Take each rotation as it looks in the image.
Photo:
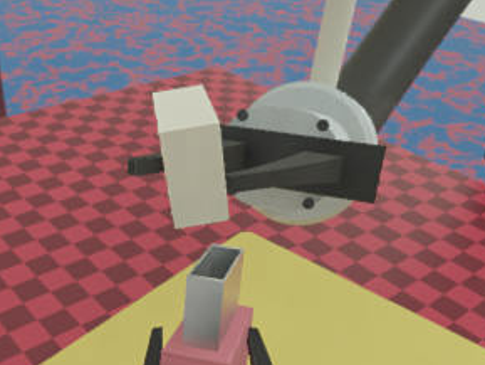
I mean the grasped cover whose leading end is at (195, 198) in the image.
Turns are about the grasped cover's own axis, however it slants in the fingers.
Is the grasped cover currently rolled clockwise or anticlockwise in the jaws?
anticlockwise
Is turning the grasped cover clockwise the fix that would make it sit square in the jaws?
yes
